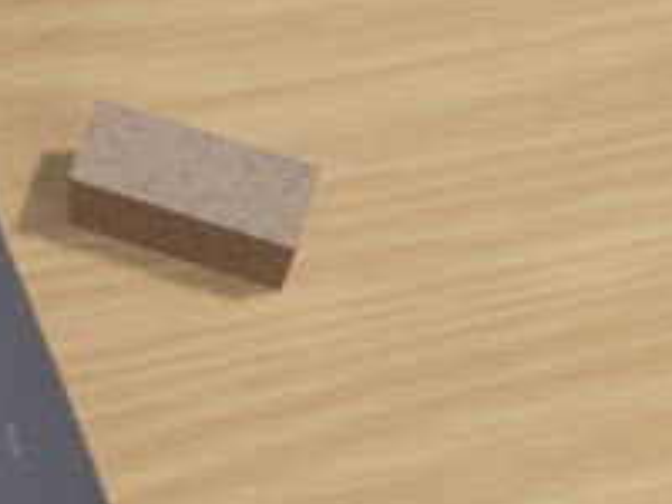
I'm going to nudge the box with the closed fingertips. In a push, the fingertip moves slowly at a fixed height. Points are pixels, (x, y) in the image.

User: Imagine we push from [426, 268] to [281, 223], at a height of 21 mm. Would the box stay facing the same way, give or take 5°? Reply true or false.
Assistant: true
